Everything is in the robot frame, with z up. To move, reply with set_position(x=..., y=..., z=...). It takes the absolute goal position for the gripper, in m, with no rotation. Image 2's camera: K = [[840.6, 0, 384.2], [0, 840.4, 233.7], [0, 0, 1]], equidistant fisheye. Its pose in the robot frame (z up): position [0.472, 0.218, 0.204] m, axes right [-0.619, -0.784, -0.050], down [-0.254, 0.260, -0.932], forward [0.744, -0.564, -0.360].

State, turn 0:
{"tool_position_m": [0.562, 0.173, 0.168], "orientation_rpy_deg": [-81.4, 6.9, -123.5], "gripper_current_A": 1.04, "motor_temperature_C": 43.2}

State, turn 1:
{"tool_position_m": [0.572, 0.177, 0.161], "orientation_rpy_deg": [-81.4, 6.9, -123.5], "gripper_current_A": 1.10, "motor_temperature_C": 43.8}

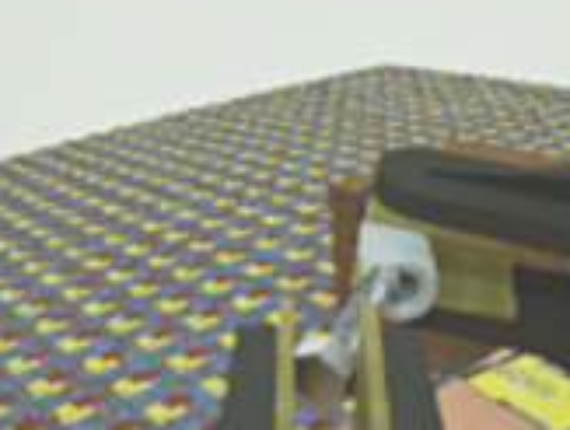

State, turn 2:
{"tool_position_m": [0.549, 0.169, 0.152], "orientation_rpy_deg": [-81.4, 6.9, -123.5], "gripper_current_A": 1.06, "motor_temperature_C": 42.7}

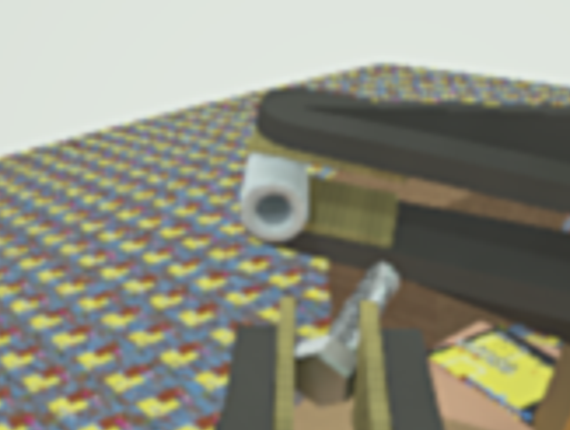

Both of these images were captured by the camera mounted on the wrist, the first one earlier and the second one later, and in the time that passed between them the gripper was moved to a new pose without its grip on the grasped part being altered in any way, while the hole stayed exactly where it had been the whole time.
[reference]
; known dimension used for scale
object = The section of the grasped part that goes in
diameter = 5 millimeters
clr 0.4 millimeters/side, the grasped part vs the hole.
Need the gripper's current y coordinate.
0.169
